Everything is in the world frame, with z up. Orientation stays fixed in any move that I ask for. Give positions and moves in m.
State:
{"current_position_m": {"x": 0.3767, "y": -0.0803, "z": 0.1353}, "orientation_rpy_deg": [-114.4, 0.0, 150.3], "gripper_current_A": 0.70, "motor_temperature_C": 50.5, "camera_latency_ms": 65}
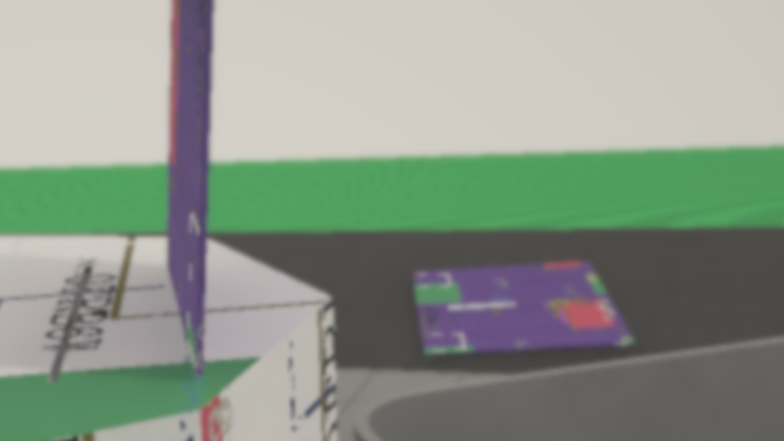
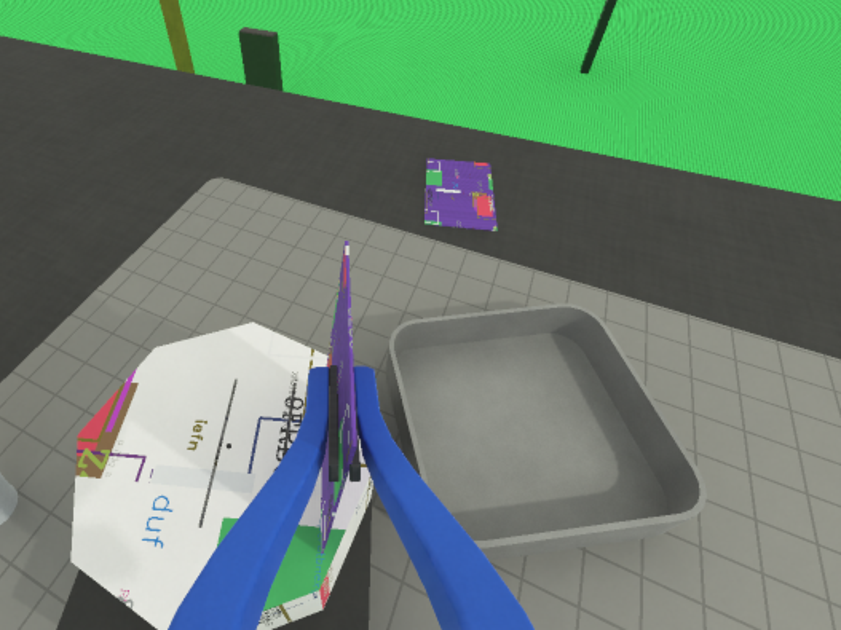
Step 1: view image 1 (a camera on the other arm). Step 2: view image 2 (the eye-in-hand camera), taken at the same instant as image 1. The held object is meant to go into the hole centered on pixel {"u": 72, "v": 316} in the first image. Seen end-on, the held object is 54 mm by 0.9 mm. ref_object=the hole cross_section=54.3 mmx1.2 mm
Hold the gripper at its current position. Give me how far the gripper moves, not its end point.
{"x": 0.0000, "y": 0.0000, "z": 0.0000}
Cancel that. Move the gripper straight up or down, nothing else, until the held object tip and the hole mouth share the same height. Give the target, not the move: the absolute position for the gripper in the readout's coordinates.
{"x": 0.3767, "y": -0.0803, "z": 0.1349}
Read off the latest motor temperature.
50.5 C
